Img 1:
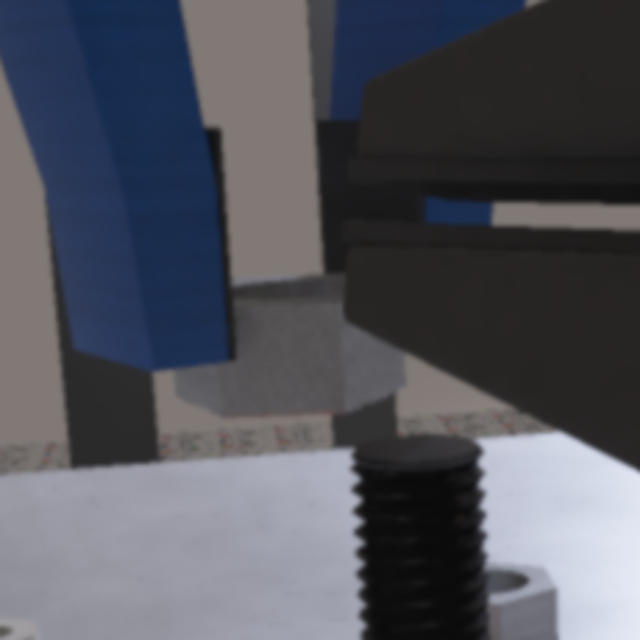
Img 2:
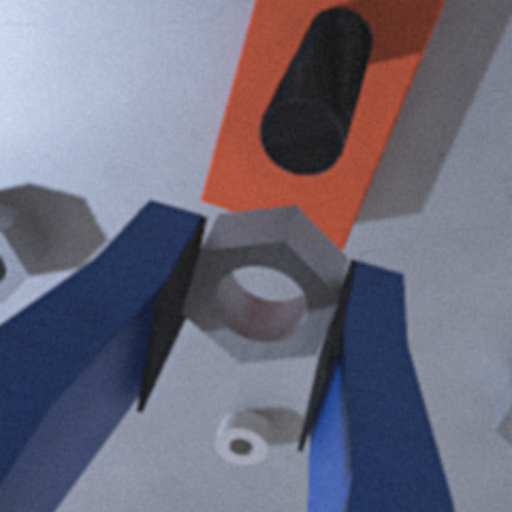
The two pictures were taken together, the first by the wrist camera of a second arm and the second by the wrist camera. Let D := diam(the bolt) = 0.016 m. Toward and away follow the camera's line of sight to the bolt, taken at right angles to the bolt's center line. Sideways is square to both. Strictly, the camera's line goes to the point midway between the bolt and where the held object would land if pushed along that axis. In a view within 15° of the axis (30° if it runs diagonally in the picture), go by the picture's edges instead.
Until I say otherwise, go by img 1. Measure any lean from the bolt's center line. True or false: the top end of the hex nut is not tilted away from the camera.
True
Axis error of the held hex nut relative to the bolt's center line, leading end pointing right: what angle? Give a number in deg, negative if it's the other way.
0
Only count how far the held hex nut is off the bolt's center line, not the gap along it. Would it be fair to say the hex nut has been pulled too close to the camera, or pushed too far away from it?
pushed
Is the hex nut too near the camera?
No
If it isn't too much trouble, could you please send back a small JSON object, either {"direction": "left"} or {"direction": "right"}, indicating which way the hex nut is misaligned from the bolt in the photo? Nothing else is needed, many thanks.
{"direction": "left"}
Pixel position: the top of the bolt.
(416, 447)
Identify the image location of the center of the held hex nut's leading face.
(291, 393)
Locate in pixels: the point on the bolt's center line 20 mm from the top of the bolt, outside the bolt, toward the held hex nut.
(408, 275)
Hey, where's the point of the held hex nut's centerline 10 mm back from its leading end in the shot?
(286, 317)
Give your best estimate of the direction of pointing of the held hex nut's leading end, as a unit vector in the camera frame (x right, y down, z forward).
[0.03, 0.97, 0.24]
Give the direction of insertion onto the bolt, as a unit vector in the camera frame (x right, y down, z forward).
[0.04, 0.98, 0.21]
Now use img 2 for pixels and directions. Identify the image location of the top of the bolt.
(301, 139)
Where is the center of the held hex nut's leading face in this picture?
(273, 265)
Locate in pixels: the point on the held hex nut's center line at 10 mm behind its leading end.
(264, 294)
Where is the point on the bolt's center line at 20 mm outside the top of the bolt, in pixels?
(280, 192)
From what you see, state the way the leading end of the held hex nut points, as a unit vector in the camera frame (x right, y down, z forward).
[-0.02, -0.56, 0.83]
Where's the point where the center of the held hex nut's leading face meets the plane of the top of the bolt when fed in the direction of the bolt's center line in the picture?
(276, 257)
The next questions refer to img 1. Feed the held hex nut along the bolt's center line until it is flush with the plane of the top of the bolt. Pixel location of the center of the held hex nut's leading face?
(292, 417)
